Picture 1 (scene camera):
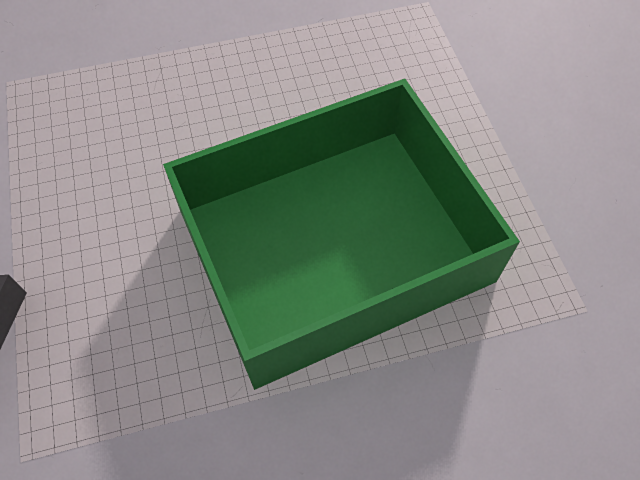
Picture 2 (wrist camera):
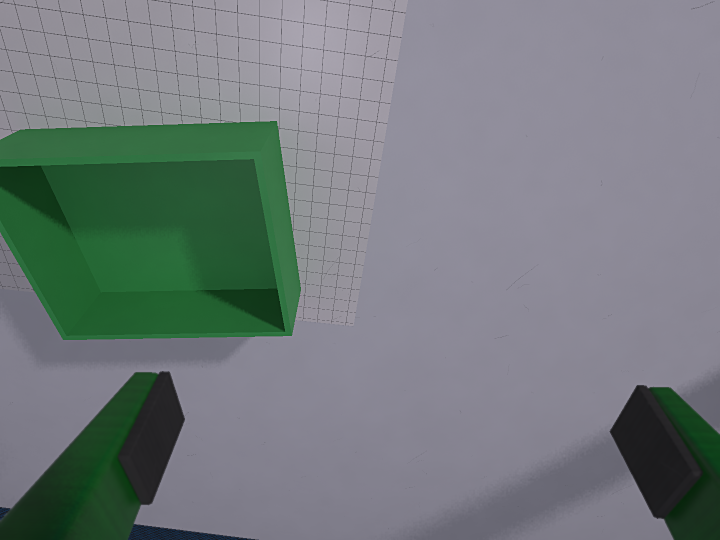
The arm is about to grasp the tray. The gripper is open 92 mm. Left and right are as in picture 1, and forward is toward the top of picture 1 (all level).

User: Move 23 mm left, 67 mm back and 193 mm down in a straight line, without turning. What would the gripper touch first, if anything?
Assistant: Nothing
